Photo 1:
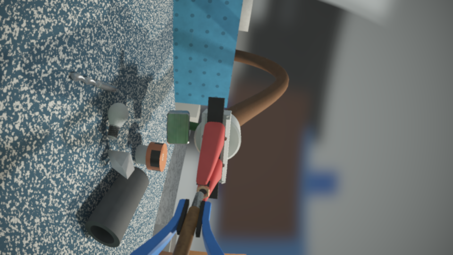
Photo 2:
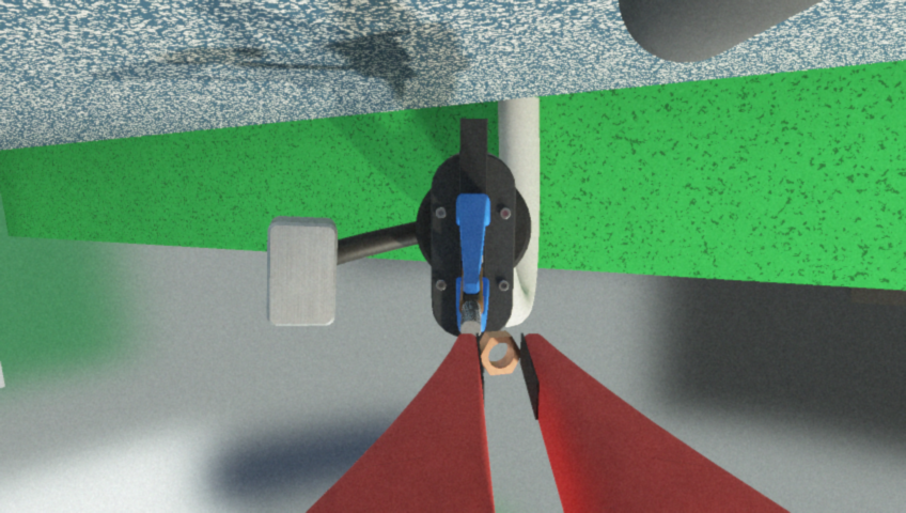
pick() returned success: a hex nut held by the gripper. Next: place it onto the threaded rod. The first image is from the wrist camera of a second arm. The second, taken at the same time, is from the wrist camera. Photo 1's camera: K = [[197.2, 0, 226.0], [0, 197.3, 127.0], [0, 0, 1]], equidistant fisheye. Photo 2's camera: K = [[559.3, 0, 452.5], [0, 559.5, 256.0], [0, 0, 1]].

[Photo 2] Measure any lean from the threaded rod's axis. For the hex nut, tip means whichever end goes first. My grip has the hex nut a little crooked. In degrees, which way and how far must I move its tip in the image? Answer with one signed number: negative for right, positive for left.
-16°
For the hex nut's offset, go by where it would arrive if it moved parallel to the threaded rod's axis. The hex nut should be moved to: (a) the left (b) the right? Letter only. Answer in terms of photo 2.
a
